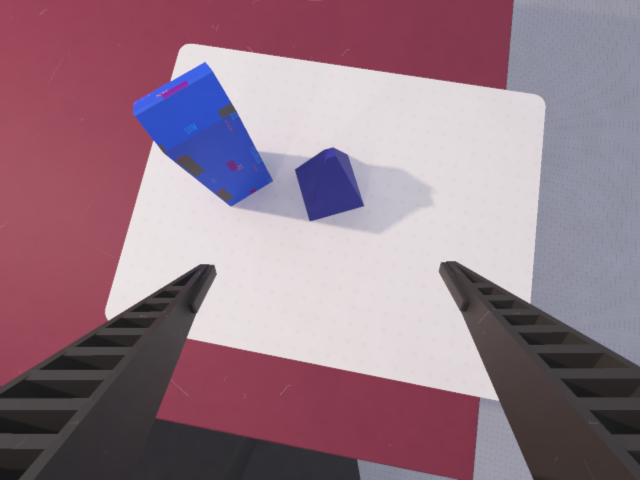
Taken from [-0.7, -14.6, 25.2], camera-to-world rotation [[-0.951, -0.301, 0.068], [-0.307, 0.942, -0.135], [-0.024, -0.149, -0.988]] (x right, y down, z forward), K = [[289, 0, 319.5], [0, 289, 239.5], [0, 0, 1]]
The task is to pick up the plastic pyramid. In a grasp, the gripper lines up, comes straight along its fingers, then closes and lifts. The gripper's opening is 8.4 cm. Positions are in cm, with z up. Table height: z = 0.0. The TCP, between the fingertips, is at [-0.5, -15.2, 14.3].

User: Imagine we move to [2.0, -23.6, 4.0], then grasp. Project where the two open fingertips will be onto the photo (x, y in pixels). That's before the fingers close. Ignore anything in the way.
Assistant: [274, 162] and [382, 160]

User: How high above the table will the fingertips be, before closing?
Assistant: 4.0 cm

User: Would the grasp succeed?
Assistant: Yes
